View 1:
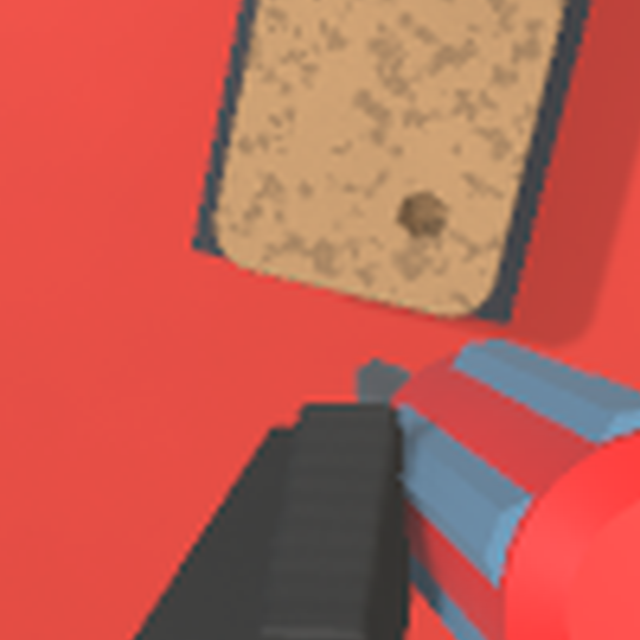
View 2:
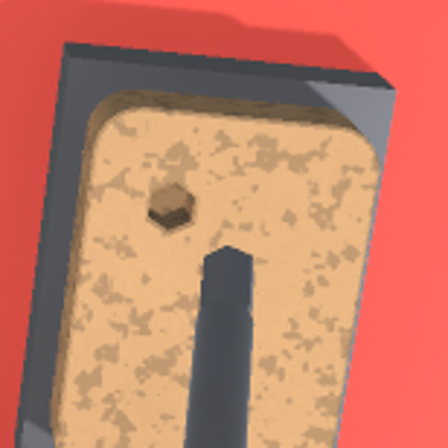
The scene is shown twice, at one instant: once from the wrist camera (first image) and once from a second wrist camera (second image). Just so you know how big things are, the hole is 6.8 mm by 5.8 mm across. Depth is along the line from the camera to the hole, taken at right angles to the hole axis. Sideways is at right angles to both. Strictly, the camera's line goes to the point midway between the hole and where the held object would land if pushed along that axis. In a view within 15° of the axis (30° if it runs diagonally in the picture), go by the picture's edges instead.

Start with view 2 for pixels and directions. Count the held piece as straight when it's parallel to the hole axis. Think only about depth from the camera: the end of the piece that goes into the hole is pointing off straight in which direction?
Toward the camera
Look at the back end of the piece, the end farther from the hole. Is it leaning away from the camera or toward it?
Away
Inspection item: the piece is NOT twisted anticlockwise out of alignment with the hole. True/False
False
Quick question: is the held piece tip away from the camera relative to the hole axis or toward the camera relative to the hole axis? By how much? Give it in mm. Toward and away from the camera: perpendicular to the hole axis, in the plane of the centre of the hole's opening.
Toward, 4.9 mm
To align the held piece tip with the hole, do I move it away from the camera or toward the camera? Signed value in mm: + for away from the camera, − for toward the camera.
+4.9
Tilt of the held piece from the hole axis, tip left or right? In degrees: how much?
Right, 18.8°
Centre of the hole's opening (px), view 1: [422, 217]
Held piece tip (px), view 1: [377, 383]
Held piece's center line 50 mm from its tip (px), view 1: [436, 427]
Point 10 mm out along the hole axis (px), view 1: [414, 244]
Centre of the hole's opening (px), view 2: [172, 207]
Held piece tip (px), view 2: [229, 264]
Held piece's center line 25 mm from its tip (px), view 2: [217, 419]
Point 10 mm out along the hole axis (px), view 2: [182, 230]
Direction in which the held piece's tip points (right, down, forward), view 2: [0.16, -0.56, 0.81]
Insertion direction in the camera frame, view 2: [-0.04, -0.24, 0.97]
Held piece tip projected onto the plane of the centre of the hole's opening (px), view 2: [178, 165]
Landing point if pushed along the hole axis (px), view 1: [412, 257]
